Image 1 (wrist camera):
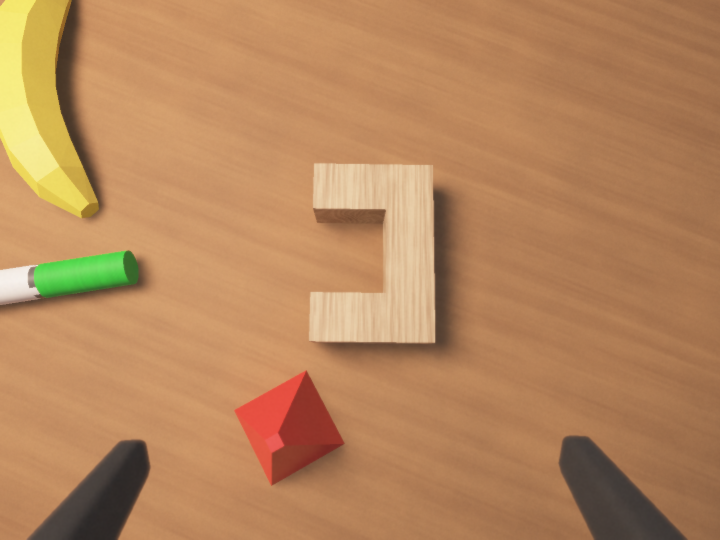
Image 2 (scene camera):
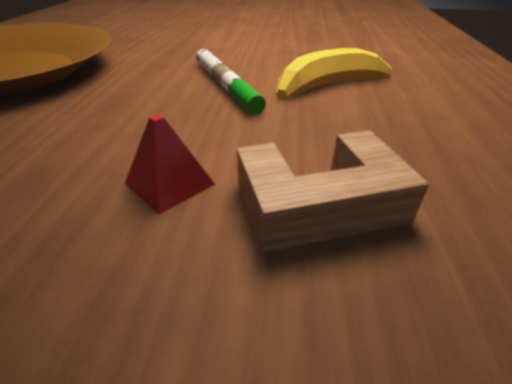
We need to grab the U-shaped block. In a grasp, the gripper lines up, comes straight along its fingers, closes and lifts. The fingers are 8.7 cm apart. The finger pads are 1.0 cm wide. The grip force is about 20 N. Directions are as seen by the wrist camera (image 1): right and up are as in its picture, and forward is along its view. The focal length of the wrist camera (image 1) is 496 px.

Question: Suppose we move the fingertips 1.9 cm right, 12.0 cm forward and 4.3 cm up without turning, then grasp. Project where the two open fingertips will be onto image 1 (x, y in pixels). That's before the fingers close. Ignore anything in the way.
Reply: (304, 262) and (496, 261)

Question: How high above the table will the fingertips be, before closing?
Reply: 1.8 cm

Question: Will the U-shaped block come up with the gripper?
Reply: Yes

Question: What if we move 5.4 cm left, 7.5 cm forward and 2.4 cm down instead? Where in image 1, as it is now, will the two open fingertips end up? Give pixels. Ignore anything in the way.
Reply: (89, 443) and (329, 441)
